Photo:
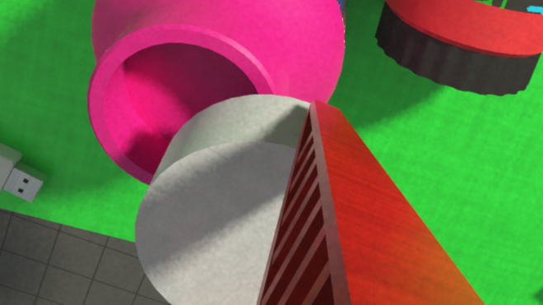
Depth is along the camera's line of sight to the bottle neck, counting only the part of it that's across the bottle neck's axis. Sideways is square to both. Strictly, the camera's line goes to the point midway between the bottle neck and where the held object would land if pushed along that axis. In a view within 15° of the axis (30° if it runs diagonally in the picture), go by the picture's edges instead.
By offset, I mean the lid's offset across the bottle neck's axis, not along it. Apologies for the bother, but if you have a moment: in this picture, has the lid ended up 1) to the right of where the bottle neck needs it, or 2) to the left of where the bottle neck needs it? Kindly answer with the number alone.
1
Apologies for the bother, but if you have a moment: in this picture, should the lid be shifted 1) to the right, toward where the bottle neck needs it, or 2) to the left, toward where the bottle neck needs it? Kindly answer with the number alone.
2
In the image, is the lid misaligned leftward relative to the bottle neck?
No
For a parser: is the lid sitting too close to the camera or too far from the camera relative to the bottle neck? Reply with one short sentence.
It is too far from the camera.
